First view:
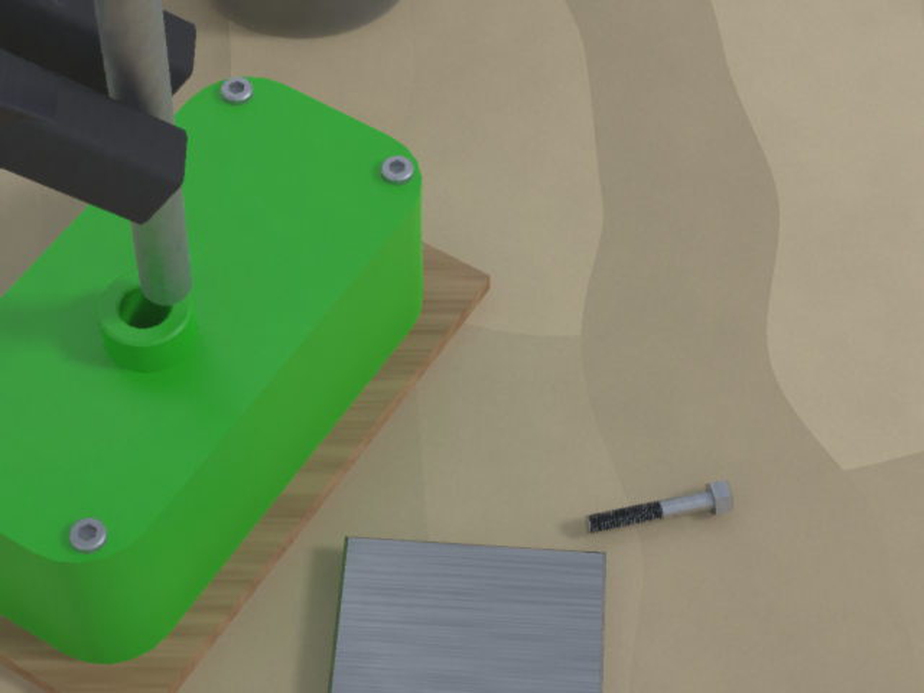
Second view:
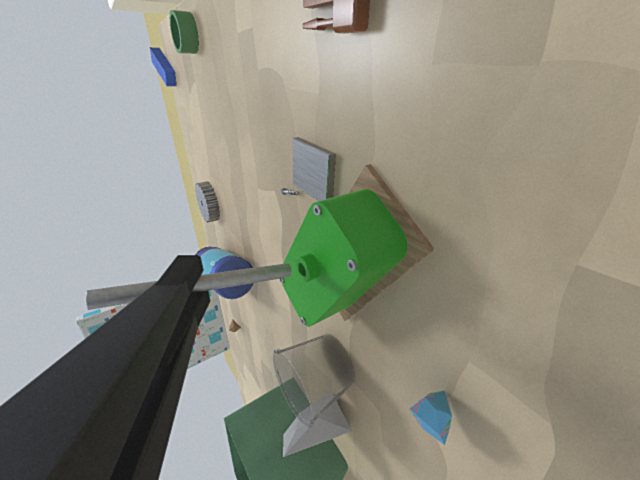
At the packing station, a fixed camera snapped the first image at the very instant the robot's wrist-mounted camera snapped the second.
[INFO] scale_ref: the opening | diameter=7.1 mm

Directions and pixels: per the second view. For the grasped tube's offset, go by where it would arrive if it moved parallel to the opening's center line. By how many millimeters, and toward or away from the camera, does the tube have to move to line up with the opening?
3 mm toward the camera.

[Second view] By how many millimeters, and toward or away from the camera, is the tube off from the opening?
3 mm away from the camera.

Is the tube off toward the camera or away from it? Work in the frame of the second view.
away

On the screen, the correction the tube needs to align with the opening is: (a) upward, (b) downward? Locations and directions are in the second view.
(b) downward

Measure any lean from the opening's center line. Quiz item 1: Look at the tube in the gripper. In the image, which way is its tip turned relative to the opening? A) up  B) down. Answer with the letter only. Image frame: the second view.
B

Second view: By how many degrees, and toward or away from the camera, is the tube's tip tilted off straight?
4.5 degrees, away from the camera.

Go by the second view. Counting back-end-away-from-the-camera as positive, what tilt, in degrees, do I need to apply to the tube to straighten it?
4.5 degrees
